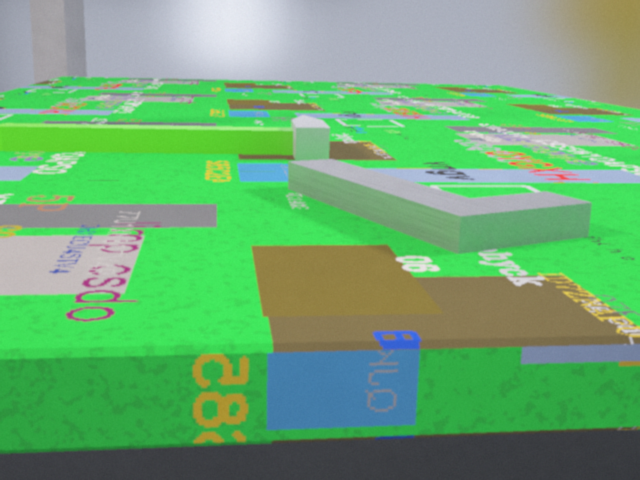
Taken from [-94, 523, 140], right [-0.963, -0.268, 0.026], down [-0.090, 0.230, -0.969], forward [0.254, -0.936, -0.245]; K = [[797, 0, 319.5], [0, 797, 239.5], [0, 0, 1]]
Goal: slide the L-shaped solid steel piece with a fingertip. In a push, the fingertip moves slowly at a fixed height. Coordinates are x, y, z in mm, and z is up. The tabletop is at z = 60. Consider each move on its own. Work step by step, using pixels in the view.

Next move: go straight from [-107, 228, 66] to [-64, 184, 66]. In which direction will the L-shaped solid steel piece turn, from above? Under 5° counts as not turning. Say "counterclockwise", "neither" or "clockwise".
Center of mass: [415, 202]
Path: [566, 254] to [459, 219]
The line of the push goes through the center of mass.
That leaves almost no lever to turn it.
Answer: neither

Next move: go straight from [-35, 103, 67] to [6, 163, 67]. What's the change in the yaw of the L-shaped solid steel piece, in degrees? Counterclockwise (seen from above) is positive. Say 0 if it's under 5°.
Center of mass: [415, 202]
Path: [420, 182] to [316, 196]
Looking along the push, its line passes 37 mm right of the center of mass.
Pushing on the right turns it counterclockwise.
Answer: 31

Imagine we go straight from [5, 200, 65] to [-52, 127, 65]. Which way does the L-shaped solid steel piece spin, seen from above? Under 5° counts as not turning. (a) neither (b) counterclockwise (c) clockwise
Center of mass: [415, 202]
Path: [293, 216] to [446, 196]
Looking along the push, its line passes 12 mm left of the center of mass.
Pushing on the left turns it clockwise.
Answer: c
